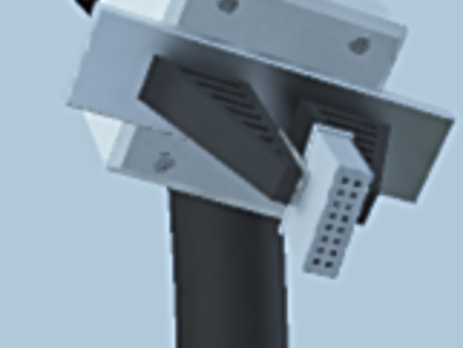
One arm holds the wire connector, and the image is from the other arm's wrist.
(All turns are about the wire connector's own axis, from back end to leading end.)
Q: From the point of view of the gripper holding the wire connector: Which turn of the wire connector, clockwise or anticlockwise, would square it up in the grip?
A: Anticlockwise

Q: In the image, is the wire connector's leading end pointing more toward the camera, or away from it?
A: Toward

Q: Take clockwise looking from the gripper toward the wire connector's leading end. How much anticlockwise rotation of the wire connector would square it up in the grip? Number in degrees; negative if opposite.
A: 4

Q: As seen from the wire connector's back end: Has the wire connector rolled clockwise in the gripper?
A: Yes
